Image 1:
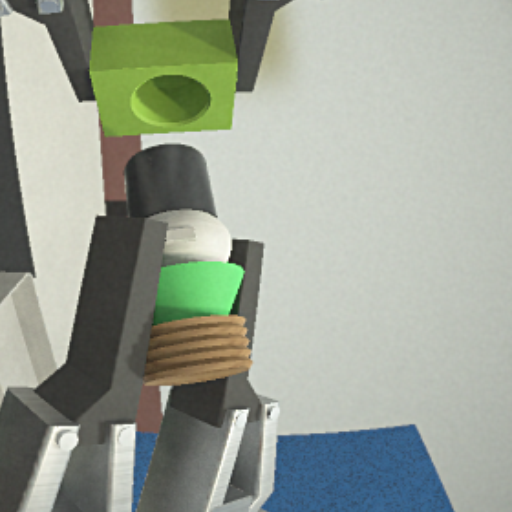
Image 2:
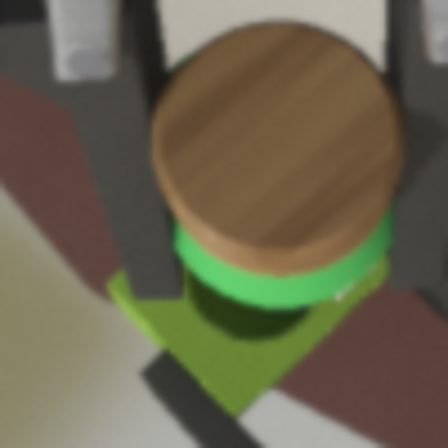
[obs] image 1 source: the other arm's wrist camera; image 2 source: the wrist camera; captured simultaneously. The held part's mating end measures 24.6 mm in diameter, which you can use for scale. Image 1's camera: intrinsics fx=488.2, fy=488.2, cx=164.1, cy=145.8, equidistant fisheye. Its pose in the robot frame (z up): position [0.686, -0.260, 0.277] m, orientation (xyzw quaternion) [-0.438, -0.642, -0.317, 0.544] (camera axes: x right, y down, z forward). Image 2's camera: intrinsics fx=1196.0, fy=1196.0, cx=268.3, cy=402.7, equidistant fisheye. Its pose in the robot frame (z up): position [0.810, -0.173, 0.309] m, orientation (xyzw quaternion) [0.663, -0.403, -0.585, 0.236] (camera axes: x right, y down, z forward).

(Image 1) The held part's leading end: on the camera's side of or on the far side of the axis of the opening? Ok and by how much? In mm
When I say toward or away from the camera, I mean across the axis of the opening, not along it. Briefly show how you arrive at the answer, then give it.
Tip at x=164, y=165, opening at x=170, y=102
Gap along the axis ≈ 26.2 mm
Pushed straight in, it lands at x=161, y=98
Its miss has a component of 4.1 px towards the camera
Scale that way ≈ 1.97 px/mm
Offset = 4.1 / 1.97 = 2.1 mm
Final answer: camera's side, 2.1 mm
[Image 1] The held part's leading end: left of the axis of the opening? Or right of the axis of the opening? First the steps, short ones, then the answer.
Tip at x=164, y=165, opening at x=170, y=102
Gap along the axis ≈ 26.2 mm
Pushed straight in, it lands at x=161, y=98
Its miss has a component of 9.0 px left
Scale that way ≈ 3.03 px/mm
Offset = 9.0 / 3.03 = 3.0 mm
Final answer: left
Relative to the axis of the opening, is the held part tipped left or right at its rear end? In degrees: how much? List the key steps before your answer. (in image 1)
Tip at x=164, y=165
50 mm back along its center line: x=190, y=332
If it were straight, that would be at x=171, y=332
The difference has a component of 18.5 px right
At about 3.98 px/mm, that's 18.5 / 3.98 = 4.6 mm
Its rear end leans asin(4.6 / 50) = 5° that way, so its tip points left
Final answer: right, 5°
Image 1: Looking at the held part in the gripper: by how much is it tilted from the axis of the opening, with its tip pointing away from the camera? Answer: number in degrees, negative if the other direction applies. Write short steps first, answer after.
Tip at x=164, y=165
50 mm back along its center line: x=190, y=332
If it were straight, that would be at x=171, y=332
The difference has a component of 1.6 px away from the camera
At about 0.89 px/mm, that's 1.6 / 0.89 = 1.8 mm
Its rear end leans asin(1.8 / 50) = 2° that way, so its tip points towards the camera
Final answer: -2
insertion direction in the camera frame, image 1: [-0.04, -0.82, 0.58]
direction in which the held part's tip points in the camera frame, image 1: [-0.13, -0.83, 0.54]
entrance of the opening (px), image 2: x=255, y=270
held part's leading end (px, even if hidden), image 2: x=286, y=236
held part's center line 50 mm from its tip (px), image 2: x=279, y=160
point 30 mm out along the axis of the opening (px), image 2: x=265, y=233
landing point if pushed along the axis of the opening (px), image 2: x=274, y=267
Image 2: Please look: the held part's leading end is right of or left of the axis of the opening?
right
